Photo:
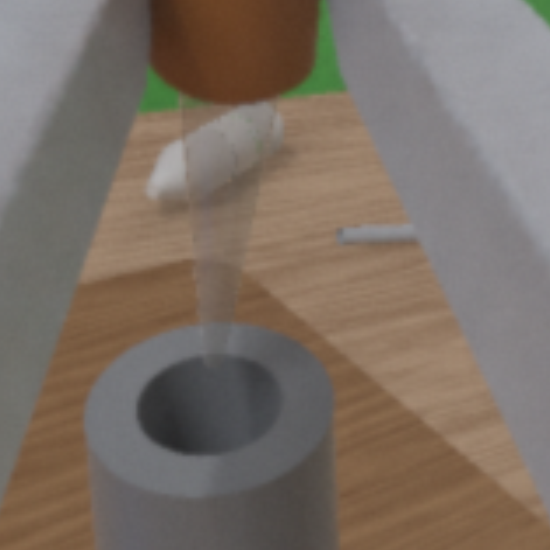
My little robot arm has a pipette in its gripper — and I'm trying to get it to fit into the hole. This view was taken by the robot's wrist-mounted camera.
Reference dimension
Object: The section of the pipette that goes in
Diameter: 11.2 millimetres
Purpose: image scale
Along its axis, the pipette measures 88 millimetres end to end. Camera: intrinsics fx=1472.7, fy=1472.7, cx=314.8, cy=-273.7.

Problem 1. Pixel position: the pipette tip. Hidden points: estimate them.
(213, 360)

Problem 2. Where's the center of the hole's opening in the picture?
(209, 402)

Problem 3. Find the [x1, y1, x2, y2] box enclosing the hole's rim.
[136, 354, 283, 455]

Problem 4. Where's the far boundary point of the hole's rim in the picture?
(206, 354)

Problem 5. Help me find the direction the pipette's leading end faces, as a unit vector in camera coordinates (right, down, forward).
[-0.07, 0.92, 0.38]

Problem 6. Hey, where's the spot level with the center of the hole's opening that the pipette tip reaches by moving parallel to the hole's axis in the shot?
(214, 389)

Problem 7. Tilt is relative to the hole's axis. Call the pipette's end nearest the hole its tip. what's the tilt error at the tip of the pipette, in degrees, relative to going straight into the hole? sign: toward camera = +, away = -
-8.8°

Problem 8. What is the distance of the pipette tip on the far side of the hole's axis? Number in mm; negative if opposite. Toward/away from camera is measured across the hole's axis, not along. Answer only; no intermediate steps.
2.1

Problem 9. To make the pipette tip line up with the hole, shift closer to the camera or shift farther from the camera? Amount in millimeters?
2.1 mm closer

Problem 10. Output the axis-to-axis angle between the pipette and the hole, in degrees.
10.2
